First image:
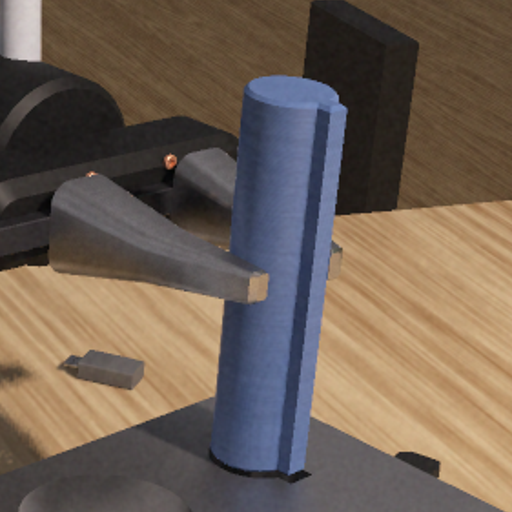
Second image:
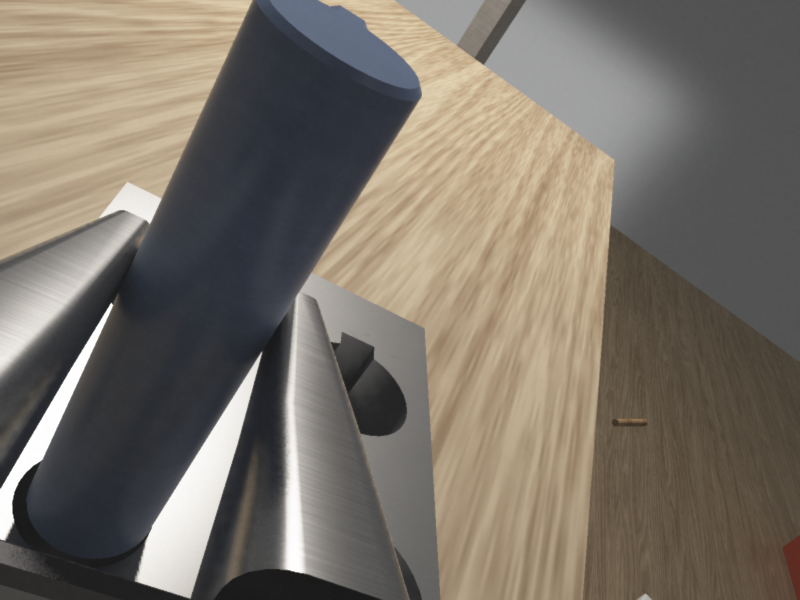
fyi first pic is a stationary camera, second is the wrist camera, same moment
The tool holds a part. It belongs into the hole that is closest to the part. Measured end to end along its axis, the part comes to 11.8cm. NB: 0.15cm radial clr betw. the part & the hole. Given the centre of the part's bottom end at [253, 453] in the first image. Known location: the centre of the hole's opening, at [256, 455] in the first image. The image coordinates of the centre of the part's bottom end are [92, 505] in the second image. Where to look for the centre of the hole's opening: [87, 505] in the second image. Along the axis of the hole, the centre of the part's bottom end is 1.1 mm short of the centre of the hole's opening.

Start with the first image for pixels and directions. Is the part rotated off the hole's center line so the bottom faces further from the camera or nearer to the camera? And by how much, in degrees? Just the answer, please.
0 deg
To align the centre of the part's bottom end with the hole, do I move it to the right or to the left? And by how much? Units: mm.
0.9 mm right
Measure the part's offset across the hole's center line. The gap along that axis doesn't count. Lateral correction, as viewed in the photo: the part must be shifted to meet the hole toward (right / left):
Right
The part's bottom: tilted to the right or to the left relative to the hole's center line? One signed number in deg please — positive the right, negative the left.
0
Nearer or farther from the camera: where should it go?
farther
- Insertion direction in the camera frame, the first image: [-0.10, 0.87, 0.49]
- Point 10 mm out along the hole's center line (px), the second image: [101, 479]
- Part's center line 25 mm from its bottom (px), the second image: [130, 435]
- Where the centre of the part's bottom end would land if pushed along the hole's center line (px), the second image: [91, 508]
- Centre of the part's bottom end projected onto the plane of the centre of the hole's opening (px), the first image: [253, 456]
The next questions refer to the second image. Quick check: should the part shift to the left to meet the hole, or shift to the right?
It should shift to the left.
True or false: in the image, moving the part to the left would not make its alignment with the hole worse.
True
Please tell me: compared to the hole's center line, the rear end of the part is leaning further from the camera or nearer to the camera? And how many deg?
0 deg
